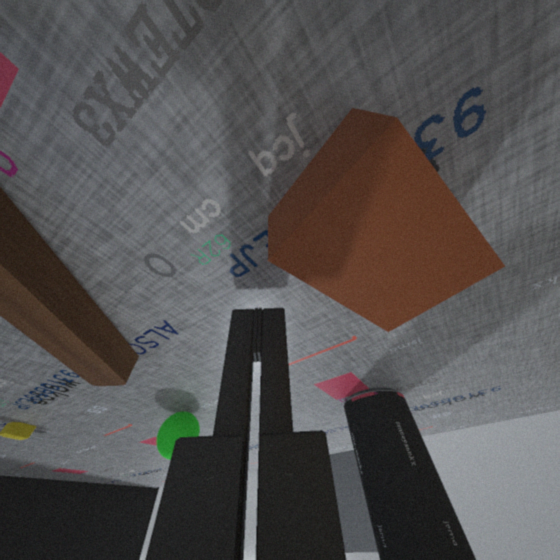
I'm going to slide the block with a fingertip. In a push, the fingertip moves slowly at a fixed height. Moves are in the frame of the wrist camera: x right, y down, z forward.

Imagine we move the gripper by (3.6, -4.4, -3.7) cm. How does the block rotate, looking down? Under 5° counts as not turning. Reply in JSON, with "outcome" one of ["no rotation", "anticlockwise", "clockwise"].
{"outcome": "clockwise"}

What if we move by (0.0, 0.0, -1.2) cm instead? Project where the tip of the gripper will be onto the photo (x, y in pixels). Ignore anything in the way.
(256, 316)

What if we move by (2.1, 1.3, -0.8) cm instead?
(296, 338)

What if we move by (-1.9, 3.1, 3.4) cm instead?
(237, 348)

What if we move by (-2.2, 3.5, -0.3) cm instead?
(219, 374)
